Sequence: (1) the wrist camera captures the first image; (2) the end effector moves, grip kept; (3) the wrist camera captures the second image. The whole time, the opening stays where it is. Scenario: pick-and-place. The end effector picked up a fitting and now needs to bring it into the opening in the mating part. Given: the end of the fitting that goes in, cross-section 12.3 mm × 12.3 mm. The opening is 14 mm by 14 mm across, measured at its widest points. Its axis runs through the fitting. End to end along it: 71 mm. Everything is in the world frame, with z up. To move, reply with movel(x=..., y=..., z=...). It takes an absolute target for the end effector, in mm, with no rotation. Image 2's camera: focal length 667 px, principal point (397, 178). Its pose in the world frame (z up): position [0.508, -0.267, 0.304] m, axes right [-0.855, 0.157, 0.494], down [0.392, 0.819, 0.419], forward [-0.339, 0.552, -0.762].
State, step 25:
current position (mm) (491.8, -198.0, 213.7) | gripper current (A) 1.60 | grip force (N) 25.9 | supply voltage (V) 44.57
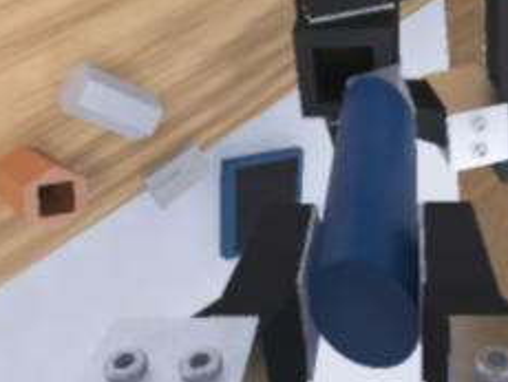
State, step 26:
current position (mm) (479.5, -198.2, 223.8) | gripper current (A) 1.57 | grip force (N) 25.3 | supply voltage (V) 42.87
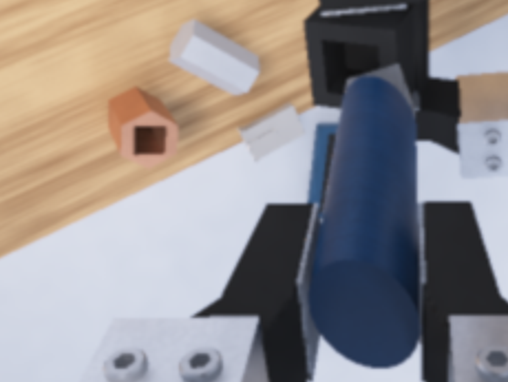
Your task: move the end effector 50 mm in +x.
movel(x=529.5, y=-198.2, z=223.8)
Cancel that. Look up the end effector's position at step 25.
(491.8, -198.0, 213.7)
